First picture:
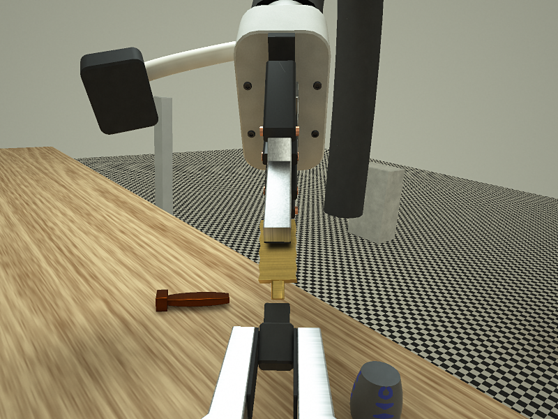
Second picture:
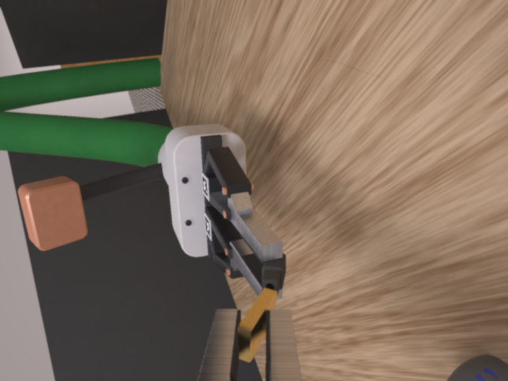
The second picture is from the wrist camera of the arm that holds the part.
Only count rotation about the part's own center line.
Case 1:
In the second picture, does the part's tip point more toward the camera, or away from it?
away

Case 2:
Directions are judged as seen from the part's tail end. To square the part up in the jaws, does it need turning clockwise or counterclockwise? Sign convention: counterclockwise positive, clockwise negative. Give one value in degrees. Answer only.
3

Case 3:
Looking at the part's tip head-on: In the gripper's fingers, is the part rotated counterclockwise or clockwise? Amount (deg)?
counterclockwise, 3°
